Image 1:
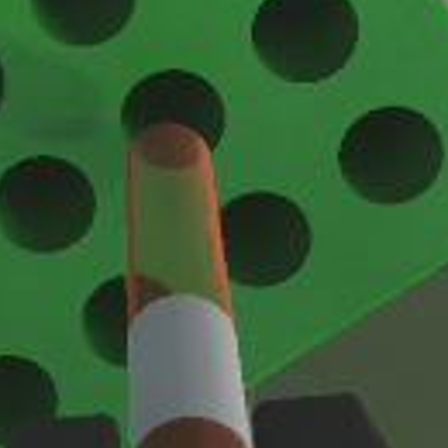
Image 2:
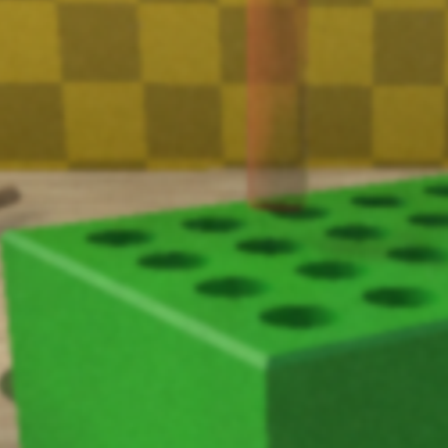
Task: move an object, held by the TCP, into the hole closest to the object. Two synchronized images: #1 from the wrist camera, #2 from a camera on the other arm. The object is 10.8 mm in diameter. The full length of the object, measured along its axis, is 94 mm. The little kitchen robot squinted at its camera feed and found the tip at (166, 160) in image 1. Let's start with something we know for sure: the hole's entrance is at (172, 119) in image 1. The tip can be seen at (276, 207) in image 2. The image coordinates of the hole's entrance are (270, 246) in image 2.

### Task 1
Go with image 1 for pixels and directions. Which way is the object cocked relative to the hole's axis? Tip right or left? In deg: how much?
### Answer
2 deg right
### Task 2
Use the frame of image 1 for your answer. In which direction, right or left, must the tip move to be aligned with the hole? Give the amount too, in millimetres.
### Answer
1.7 mm right
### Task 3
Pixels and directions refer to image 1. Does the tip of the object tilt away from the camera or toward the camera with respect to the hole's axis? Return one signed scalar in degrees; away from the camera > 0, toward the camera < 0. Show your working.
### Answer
If it were straight, the object would be seen about 20° from end-on
It's seen about 23° from end-on
Its rear end leans 23 - 20 = 3° away from the camera, so its tip points toward the camera
So: -3
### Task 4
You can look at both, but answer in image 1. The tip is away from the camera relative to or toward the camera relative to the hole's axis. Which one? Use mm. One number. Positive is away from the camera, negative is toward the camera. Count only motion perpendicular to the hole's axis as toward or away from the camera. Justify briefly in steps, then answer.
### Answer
Image 1: tip at (166, 160), hole at (172, 119)
Image 2: tip at (276, 207), hole at (270, 246)
Let g be the gap along the axis, d the offset away from image 1's camera, and s the offset to the right in image 1
s ≈ -1.7 mm
In image 1 it looks 4.8 mm out along the axis: 0.33 g + 0.95 d + 0.01 s = 4.8
In image 2 it looks 7.2 mm out along the axis: 0.97 g + 0.25 d - 0.03 s = 7.2
Solving: g = 6.7 mm, d = 2.8 mm
So: 2.8
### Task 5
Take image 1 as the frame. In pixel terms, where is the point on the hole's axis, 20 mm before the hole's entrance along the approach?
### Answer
(183, 174)
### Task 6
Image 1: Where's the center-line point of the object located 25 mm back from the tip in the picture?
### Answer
(173, 248)
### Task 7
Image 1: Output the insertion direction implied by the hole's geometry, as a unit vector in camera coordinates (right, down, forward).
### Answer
[0.01, -0.28, 0.96]
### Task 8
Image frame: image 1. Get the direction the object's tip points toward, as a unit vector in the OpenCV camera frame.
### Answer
[0.03, -0.33, 0.94]
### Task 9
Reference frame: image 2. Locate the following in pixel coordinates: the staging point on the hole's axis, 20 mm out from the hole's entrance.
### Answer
(268, 138)
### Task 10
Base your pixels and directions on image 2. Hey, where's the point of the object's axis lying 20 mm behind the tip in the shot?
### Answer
(277, 98)
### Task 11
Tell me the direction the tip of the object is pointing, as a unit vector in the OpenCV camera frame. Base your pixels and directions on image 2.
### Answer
[-0.06, 0.94, 0.33]
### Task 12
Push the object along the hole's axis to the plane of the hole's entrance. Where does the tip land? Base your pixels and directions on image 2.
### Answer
(277, 242)
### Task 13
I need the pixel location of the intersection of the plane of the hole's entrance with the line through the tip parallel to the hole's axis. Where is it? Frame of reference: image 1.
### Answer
(163, 142)
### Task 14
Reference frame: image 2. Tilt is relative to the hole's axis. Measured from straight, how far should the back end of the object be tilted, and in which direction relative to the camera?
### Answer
3°, toward the camera
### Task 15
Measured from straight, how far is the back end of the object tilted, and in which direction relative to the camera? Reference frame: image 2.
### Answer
3°, away from the camera
